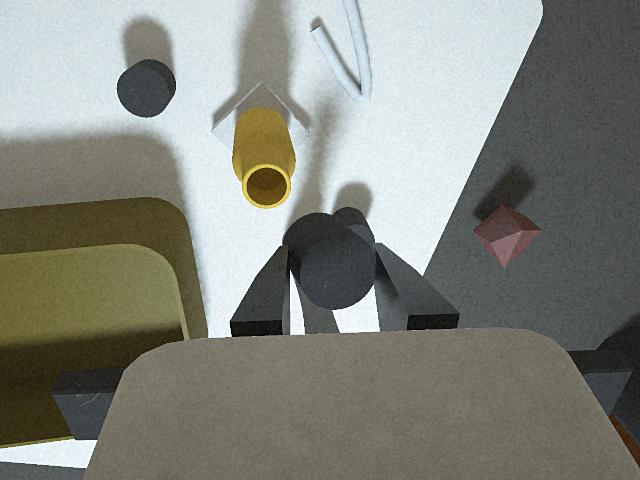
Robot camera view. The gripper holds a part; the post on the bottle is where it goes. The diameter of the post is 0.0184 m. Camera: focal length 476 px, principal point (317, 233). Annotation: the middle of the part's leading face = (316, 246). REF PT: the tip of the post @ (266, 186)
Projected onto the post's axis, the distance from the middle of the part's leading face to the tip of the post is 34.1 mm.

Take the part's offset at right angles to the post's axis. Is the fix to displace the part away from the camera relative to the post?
No

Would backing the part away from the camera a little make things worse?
Yes

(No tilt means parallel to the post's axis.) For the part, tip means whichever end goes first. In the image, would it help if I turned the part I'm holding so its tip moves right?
Yes

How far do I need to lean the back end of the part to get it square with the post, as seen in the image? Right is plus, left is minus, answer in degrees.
-10°

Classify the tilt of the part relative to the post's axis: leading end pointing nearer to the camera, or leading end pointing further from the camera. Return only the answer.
further

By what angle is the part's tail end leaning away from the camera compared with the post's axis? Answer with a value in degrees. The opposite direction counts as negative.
-9

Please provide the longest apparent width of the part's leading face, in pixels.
70

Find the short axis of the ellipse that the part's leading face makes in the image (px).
64

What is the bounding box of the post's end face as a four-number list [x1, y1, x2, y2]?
[241, 163, 291, 209]

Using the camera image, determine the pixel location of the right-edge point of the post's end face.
(290, 182)

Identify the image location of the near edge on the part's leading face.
(309, 213)

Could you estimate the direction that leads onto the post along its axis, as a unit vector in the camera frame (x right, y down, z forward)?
[-0.13, -0.45, 0.88]

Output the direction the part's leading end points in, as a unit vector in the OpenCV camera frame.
[-0.27, -0.28, 0.92]

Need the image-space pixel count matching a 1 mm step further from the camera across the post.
2.5

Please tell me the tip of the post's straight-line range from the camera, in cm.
18.0 cm

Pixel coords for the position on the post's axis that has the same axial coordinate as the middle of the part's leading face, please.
(270, 227)

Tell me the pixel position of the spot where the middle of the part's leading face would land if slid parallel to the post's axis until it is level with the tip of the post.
(305, 203)
